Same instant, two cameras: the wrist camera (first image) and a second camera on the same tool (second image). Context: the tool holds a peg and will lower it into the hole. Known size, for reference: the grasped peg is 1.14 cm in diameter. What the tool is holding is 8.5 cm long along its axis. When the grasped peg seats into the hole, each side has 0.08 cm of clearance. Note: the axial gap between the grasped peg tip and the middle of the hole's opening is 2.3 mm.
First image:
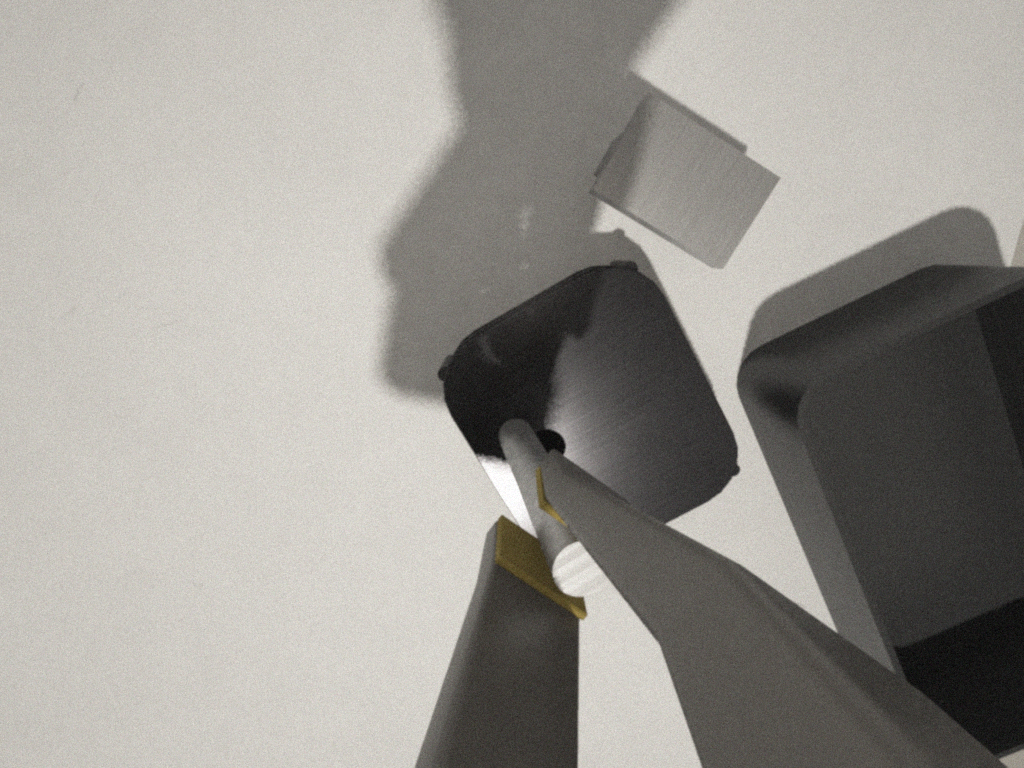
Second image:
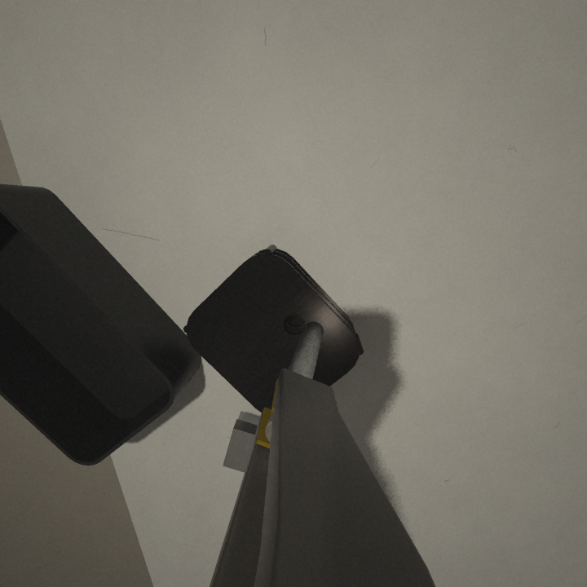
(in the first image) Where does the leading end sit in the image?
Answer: (515, 435)
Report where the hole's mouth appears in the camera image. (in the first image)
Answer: (546, 447)
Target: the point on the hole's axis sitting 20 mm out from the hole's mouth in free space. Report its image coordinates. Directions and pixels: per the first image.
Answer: (552, 469)
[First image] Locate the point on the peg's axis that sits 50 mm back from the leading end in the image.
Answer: (545, 494)
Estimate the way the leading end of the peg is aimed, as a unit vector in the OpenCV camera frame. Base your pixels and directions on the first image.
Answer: [-0.15, -0.20, 0.97]
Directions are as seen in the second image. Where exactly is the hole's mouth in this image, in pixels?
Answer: (294, 324)
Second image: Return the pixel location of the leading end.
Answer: (313, 330)
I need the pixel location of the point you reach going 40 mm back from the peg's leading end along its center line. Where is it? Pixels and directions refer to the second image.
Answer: (302, 365)
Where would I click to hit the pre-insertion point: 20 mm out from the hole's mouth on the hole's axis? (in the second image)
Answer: (291, 337)
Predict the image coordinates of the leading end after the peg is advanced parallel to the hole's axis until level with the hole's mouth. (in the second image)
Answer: (313, 329)
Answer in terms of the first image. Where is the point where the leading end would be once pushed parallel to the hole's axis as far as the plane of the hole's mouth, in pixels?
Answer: (515, 433)
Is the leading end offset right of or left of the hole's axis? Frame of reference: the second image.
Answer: right
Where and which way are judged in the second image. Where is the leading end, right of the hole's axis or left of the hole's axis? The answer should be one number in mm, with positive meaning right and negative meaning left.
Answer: +11.7
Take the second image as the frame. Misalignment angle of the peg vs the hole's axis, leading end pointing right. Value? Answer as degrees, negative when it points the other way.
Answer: +6
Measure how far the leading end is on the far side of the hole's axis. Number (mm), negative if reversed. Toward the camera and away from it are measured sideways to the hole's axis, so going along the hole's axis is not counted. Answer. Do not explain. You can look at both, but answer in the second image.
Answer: +1.5
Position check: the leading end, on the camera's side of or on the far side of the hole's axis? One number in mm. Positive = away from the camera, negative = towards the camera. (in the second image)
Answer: +1.5
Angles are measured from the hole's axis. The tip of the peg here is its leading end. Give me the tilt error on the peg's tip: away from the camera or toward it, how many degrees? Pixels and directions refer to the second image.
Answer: Toward the camera, 3°
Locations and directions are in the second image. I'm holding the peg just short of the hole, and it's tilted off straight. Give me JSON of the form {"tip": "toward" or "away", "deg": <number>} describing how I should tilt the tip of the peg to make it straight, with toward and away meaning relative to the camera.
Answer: {"tip": "away", "deg": 3}
